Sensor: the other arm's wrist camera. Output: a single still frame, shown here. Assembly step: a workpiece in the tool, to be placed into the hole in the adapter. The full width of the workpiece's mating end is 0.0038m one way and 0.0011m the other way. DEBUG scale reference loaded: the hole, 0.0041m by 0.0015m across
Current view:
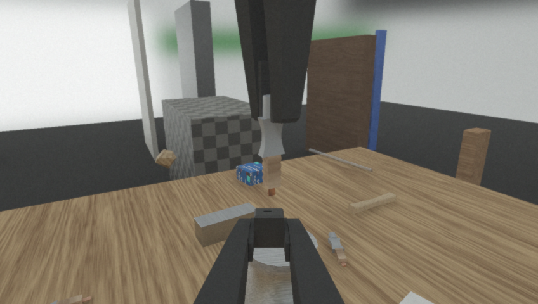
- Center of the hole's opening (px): (267, 211)
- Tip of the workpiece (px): (271, 195)
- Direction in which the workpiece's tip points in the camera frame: [0.00, 0.94, 0.34]
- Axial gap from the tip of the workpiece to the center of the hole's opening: 8 mm
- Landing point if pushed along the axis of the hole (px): (271, 211)
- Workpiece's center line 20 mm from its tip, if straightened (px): (271, 154)
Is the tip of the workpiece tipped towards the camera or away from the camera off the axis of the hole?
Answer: Away
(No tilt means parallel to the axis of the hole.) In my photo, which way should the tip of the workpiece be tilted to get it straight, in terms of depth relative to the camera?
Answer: Toward the camera
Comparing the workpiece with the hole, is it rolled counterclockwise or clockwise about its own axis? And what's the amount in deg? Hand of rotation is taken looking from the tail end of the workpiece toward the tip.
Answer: Can't tell exactly from this view: probably between 3.0° clockwise and 57.0° counterclockwise. I'd look again from closer, or from another side.
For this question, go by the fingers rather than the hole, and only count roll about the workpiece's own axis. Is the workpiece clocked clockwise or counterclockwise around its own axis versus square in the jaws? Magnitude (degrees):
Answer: Unclear from this view: probably between 15.0° clockwise and 44.0° counterclockwise. I'd look again from closer, or from another side.
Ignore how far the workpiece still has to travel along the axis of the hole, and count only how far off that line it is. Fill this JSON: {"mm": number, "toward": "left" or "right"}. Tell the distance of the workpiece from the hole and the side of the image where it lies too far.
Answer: {"mm": 2, "toward": "right"}
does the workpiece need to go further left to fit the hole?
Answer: yes
